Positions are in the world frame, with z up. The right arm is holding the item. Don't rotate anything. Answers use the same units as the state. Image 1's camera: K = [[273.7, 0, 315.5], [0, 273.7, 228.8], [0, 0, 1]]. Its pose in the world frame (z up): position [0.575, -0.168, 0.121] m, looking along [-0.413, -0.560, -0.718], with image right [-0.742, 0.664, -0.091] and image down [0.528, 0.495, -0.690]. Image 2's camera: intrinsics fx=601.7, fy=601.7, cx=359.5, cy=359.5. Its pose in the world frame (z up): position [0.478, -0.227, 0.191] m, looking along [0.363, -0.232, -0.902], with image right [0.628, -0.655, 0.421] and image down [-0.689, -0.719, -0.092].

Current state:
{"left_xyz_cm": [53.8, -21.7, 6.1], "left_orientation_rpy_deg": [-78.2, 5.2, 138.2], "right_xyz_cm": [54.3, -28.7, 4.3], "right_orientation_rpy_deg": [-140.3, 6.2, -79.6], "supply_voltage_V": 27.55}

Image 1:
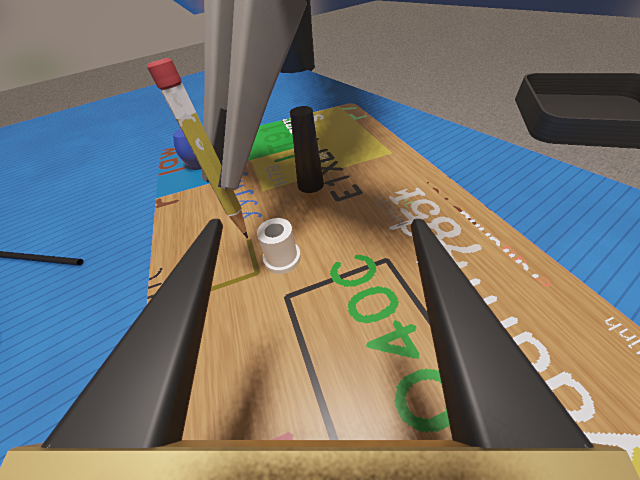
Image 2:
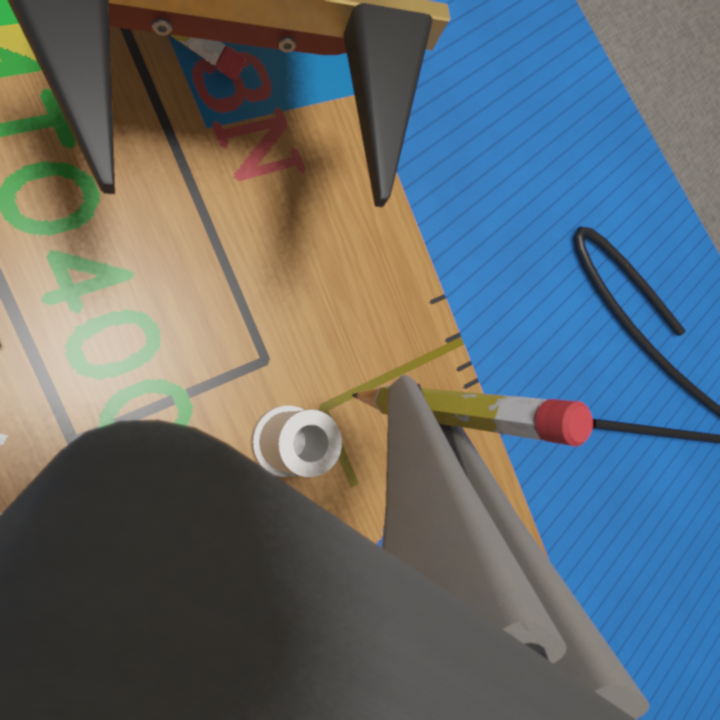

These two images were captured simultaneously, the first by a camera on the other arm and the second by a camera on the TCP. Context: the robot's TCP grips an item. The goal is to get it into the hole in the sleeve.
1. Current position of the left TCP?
[53.8, -21.7, 6.1]

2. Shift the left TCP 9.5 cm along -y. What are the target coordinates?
[53.8, -31.2, 6.1]
